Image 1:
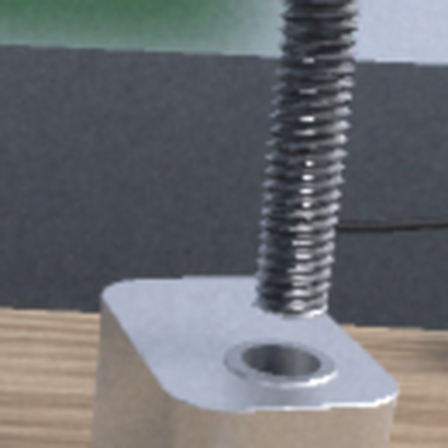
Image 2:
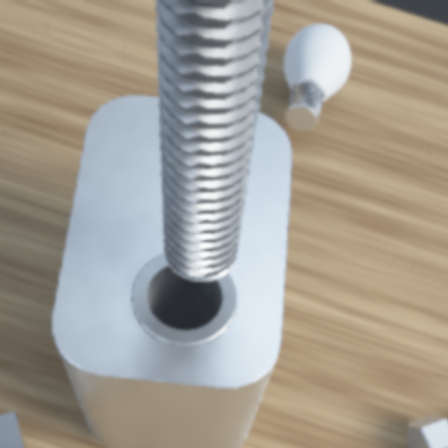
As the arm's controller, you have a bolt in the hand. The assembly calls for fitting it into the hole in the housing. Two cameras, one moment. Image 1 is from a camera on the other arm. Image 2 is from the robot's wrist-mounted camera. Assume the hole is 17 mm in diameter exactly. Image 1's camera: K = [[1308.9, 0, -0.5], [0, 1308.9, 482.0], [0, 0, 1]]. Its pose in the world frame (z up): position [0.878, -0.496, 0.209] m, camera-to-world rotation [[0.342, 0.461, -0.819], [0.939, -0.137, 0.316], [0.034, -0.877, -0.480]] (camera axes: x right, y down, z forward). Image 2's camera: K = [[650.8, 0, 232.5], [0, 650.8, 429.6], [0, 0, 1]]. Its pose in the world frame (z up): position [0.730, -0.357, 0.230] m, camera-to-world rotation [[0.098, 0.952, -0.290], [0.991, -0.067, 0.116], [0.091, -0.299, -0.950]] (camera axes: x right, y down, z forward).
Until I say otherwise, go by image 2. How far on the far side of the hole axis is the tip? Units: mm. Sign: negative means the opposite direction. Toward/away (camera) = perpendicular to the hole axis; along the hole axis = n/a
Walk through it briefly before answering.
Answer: Image 2: tip at (200, 252), hole at (184, 295)
Image 1: tip at (289, 308), hole at (280, 360)
Let g be the gap along the axis, d the offset away from image 2's camera, and s the offset to the right in image 2
s ≈ 2.9 mm
In image 2 it looks 9.3 mm out along the axis: 0.48 g + 0.87 d - 0.02 s = 9.3
In image 1 it looks 11.1 mm out along the axis: 0.92 g + 0.34 d + 0.17 s = 11.1
Solving: g = 9.5 mm, d = 5.5 mm
Answer: 5.5
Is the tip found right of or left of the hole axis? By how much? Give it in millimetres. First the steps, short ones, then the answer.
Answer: Tip at (200, 252), hole at (184, 295)
Gap along the axis ≈ 9.5 mm
Pushed straight in, it lands at (199, 275)
Its miss has a component of 12.9 px right
Scale that way ≈ 4.48 px/mm
Offset = 12.9 / 4.48 = 2.9 mm
Answer: right, 2.9 mm
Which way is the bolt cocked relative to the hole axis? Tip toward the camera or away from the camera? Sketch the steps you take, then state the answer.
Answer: If it were straight, the bolt would be seen about 33° from end-on
It's seen about 36° from end-on
Its top leans 36 - 33 = 3° away from the camera, so its tip points toward the camera
Answer: toward
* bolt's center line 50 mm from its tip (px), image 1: (315, 64)
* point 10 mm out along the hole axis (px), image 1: (287, 316)
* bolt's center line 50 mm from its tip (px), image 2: (212, 33)
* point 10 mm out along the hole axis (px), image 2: (185, 272)
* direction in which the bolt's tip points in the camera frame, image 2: [-0.08, 0.36, 0.93]
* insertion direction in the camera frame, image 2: [-0.09, 0.30, 0.95]
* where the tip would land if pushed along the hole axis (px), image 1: (283, 349)
